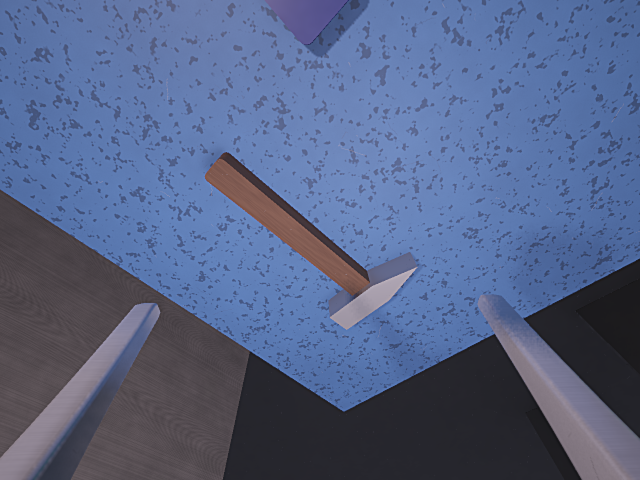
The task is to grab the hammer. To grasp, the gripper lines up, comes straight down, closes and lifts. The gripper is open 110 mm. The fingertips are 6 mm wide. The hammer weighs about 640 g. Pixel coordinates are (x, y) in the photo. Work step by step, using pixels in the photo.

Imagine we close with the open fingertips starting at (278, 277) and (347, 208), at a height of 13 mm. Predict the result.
Way in: clear.
The fingers overlap it by 9 mm from their tips.
Width at the pads: 25 mm
Once gripped, the pads press on it head-on.
Weight: about 640 g
Center of mass: (359, 288), 79 mm horizontally from the middle of where it's gripped
That's more twist than the pads can resist.
Answer: It swings in the fingers, since they grip too far from its center of mass.
